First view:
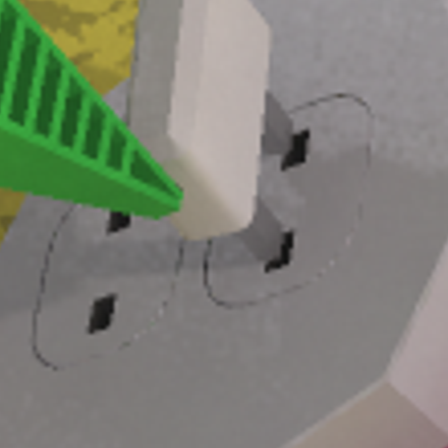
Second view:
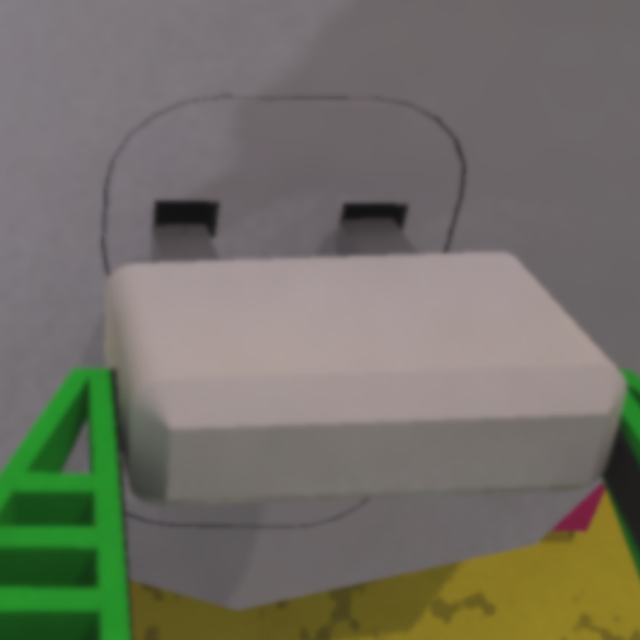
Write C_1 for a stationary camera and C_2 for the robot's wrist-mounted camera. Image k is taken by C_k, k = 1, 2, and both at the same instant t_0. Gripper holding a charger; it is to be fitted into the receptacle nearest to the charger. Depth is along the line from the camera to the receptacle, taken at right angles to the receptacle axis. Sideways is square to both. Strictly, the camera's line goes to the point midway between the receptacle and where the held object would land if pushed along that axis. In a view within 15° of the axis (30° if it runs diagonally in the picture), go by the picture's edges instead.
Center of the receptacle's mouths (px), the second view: (278, 220)
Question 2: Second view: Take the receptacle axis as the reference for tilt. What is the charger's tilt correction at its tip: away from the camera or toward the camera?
The tip needs 9° toward the camera.
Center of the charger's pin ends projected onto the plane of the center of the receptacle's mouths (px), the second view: (268, 228)
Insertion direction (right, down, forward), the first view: [0.63, 0.54, 0.56]
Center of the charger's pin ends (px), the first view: (277, 192)
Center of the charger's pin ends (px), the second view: (269, 235)
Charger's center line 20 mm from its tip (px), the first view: (224, 127)
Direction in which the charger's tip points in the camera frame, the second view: [-0.03, -0.45, 0.89]
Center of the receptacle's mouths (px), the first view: (287, 199)
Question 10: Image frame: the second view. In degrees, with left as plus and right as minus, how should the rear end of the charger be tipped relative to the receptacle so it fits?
+7°
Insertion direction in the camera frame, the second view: [0.03, -0.61, 0.79]
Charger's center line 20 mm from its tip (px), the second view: (312, 319)
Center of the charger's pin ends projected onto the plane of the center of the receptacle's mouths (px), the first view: (282, 197)
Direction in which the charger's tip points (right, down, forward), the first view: [0.49, 0.53, 0.69]
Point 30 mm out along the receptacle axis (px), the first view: (180, 100)
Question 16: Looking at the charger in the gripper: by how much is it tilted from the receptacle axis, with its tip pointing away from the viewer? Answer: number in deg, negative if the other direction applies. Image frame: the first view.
10
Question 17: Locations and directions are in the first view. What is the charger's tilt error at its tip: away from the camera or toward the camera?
The tip is off by 10° away from the camera.
